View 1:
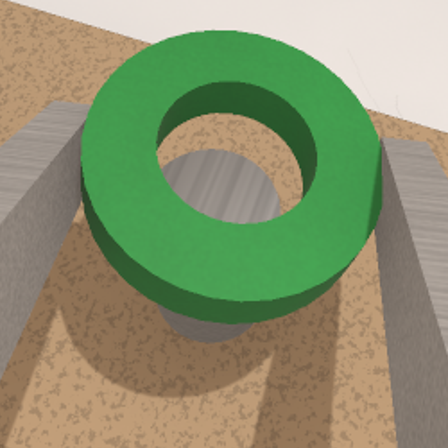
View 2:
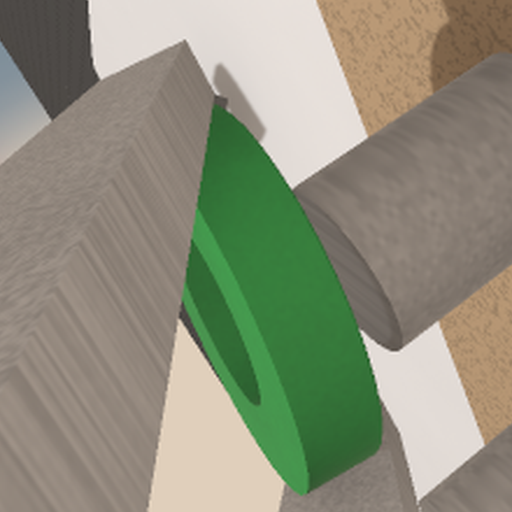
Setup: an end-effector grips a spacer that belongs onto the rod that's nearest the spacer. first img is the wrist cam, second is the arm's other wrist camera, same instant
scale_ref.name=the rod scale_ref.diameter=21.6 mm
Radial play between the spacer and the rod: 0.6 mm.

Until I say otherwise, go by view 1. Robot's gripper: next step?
Tilt the spacer's back end 9 degrees to the left, pivoting on its leading end. Move the spacer 2.7 mm to the left and 2.7 mm nearer to the camera. Then guide it straight on.
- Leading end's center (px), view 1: (228, 177)
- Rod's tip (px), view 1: (210, 210)
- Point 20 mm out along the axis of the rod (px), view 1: (209, 144)
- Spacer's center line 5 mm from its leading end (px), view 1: (233, 160)
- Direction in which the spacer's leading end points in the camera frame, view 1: [-0.18, 0.63, 0.75]
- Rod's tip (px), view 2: (340, 271)
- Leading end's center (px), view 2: (280, 276)
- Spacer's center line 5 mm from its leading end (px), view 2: (241, 295)
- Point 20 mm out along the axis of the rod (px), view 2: (193, 376)
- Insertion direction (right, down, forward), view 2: [0.81, -0.52, 0.28]
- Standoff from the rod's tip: 5.6 mm
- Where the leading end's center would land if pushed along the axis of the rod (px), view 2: (320, 248)
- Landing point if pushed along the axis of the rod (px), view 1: (227, 194)
